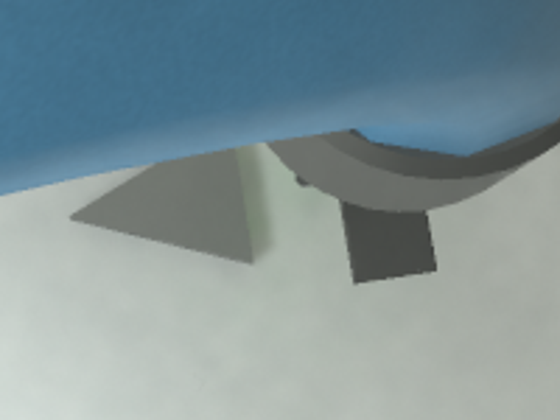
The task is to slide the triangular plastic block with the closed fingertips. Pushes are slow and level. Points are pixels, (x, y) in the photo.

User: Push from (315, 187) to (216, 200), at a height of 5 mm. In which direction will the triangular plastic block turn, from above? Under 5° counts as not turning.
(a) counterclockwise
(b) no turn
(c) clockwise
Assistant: b
